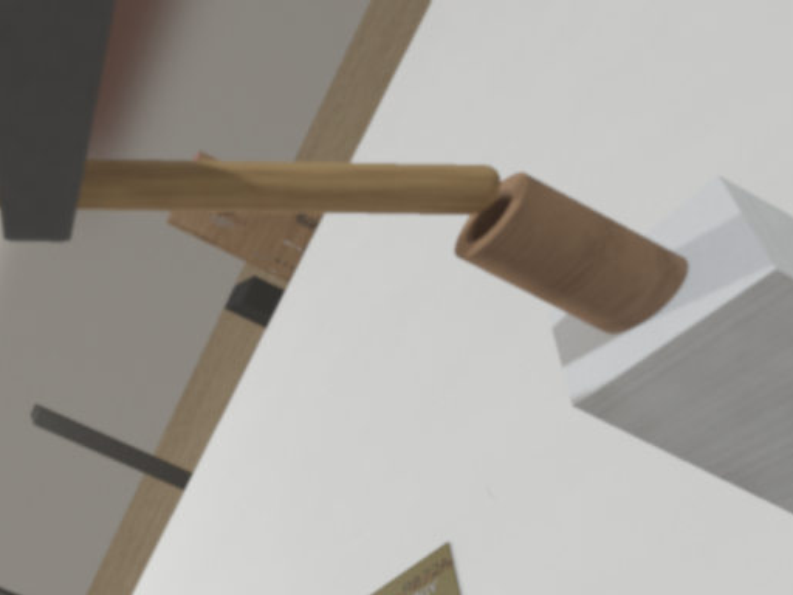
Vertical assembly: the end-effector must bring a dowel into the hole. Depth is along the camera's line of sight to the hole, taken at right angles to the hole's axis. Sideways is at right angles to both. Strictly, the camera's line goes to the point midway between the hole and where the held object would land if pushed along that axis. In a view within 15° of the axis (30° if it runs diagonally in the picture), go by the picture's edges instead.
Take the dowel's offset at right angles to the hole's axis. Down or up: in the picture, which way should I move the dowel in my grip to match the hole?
down
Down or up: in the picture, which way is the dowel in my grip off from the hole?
up
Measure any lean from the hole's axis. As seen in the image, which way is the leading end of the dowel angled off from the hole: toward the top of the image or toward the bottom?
top
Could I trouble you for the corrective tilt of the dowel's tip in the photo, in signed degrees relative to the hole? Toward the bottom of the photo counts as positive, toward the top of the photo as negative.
+20°
